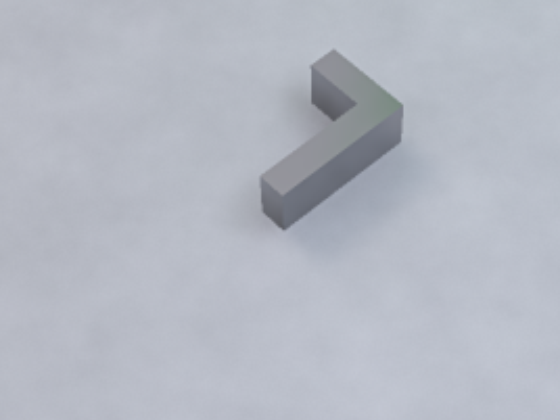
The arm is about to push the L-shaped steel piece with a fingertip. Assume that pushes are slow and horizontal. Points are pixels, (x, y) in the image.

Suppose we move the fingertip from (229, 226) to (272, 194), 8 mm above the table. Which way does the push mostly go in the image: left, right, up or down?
right

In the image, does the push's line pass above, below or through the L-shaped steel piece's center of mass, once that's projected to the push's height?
Through it

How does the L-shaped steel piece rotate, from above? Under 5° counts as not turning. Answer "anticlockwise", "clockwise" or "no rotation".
no rotation
